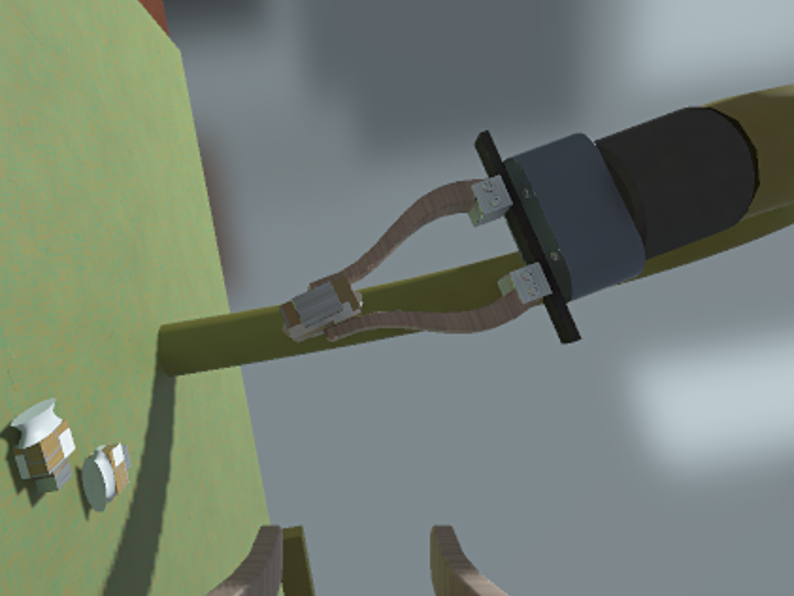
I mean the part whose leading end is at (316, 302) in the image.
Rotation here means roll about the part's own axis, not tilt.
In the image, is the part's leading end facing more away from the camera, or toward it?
Toward

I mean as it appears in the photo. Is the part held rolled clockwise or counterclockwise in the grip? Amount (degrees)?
Counterclockwise, 4°

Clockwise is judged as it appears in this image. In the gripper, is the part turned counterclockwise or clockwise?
Counterclockwise
